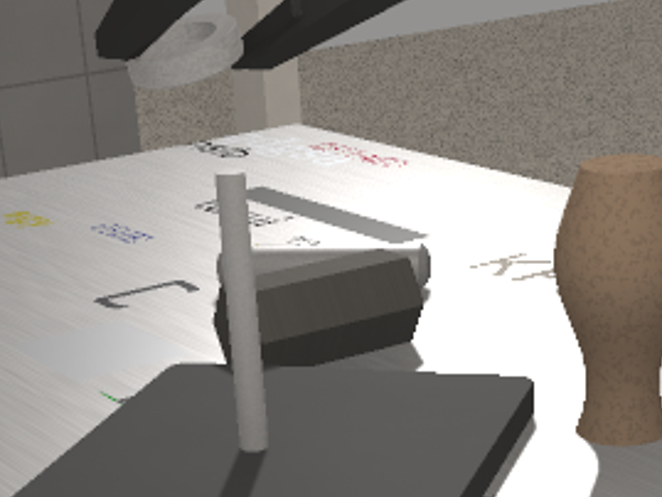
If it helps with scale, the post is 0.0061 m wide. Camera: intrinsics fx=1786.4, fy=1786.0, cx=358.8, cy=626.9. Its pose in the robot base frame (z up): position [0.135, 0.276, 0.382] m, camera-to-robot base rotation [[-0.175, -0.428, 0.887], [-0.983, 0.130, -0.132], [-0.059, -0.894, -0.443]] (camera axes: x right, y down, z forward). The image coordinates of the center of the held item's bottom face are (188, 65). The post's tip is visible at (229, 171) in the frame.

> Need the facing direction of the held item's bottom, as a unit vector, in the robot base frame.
[0.15, -0.20, -0.97]
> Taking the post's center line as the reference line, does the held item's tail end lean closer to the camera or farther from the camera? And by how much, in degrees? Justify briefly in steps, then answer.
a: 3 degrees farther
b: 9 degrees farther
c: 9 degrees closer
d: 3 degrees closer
If it were straight, the held item would be seen about 81° from end-on
It's seen about 72° from end-on
Its tail end leans 81 - 72 = 9° closer to the camera, so its bottom points farther from the camera
Final answer: c
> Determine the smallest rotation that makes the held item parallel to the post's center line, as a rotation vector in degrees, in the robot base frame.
[12, 8, 0]
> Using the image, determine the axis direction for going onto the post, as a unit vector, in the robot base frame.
[0.00, 0.00, -1.00]
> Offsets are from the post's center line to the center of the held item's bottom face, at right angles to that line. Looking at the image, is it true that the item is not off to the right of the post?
Yes
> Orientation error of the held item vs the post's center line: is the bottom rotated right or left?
Right
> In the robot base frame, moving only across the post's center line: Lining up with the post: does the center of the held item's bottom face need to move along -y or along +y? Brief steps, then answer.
Move right ≈ 6.2 mm, along [-0.08, -1.00, 0.00]
Move farther from the camera ≈ 3.3 mm, along [1.00, -0.08, 0.00]
y: 6.2 × -1.0 + 3.3 × -0.08 = -6.5 mm
Final answer: -y
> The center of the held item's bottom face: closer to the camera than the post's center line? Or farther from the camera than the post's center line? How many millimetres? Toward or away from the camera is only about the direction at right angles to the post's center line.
Unclear from this view: probably between 11.0 mm closer and 1.0 mm closer. I'd look again from closer, or from another side.
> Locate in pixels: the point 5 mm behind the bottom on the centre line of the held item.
(180, 39)
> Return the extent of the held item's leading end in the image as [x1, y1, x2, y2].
[132, 41, 244, 89]
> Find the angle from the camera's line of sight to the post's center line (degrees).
78 degrees
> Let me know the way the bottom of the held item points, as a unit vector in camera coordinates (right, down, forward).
[0.23, 0.78, 0.59]
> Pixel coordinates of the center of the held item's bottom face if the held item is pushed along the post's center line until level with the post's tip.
(199, 177)
